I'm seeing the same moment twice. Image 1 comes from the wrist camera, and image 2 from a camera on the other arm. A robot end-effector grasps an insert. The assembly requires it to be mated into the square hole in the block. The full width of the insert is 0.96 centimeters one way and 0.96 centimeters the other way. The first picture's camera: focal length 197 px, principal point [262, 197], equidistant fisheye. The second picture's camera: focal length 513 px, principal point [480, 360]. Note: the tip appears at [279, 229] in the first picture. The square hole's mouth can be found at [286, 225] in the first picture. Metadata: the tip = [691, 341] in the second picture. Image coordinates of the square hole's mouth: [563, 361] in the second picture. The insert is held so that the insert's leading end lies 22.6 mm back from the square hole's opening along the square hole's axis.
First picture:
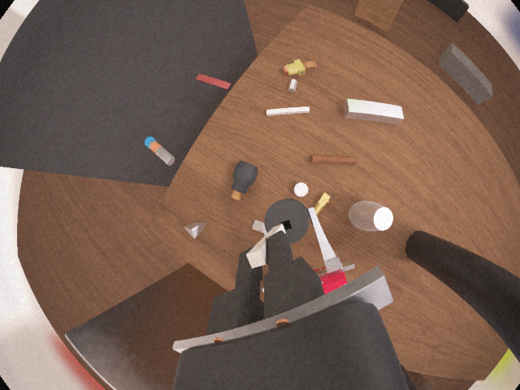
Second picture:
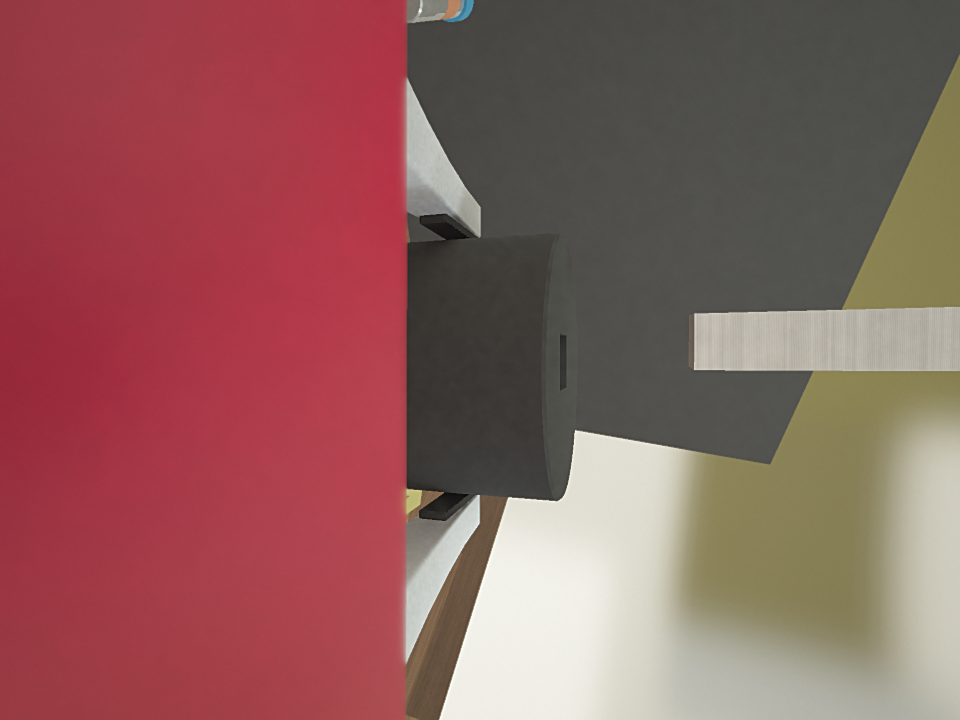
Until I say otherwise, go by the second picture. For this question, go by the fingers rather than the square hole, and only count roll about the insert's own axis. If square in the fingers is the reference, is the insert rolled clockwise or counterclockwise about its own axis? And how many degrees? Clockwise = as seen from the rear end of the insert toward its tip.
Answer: clockwise, 11°
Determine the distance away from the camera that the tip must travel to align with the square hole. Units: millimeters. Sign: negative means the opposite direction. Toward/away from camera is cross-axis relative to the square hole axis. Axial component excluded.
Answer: -1
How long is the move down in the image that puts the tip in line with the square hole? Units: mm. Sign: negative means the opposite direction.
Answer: +4
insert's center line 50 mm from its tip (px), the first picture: [269, 243]
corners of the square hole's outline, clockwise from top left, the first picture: [280, 222], [289, 219], [292, 228], [283, 230]
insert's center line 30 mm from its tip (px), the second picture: [892, 339]
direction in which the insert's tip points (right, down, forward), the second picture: [-0.96, 0.00, 0.29]
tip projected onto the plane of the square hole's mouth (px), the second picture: [563, 341]
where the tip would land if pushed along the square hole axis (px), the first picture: [282, 225]
